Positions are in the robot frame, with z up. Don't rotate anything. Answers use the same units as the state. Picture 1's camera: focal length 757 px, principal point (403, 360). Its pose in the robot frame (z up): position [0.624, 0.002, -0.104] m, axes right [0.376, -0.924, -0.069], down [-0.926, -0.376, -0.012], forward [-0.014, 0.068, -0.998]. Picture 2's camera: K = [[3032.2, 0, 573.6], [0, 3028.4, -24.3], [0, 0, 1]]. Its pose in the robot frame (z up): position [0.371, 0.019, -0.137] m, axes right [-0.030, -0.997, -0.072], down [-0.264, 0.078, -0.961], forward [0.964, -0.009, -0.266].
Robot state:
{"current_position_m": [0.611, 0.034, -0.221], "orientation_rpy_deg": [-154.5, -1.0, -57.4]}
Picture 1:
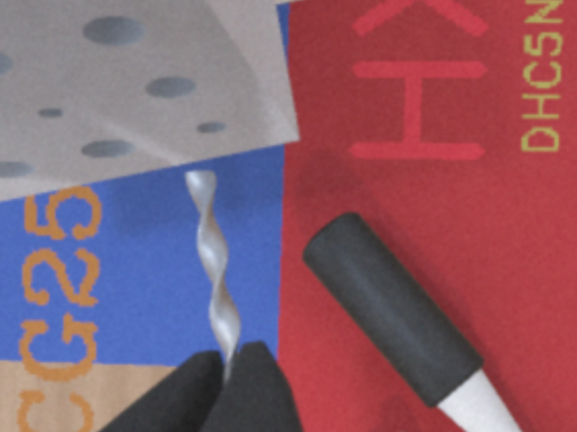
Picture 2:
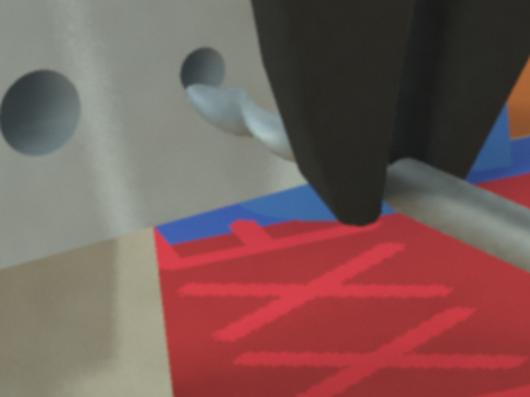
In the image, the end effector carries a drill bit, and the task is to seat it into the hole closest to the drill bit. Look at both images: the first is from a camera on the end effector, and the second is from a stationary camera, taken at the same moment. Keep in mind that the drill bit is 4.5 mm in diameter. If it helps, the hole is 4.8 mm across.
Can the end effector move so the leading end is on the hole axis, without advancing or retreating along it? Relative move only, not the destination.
[0.002, -0.003, 0.000]
